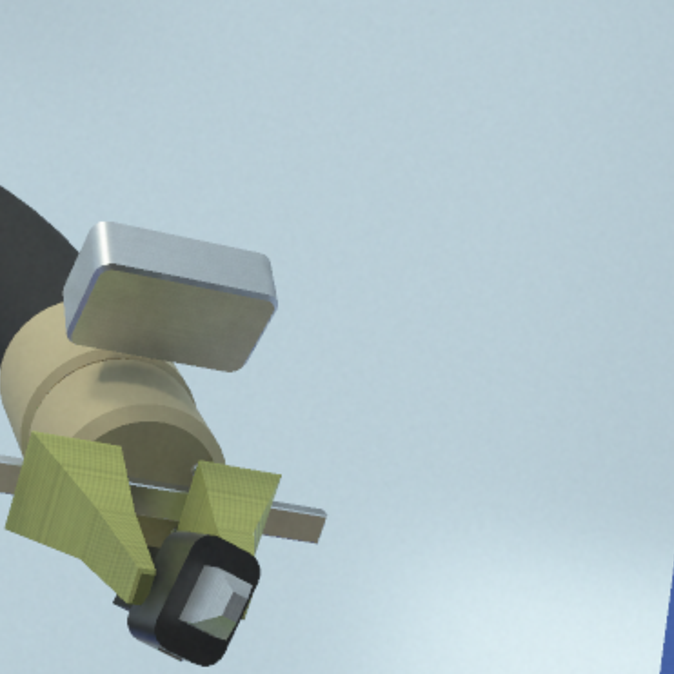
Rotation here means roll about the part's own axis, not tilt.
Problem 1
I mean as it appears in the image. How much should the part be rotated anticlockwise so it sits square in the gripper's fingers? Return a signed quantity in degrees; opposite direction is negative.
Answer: 18

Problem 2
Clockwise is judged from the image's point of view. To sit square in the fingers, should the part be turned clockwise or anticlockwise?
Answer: Anticlockwise

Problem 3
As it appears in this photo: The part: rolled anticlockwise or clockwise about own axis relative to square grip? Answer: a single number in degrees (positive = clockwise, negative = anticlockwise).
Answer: 18

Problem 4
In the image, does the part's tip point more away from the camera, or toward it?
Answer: Toward

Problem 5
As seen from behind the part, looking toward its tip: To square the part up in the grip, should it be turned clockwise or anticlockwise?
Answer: Clockwise
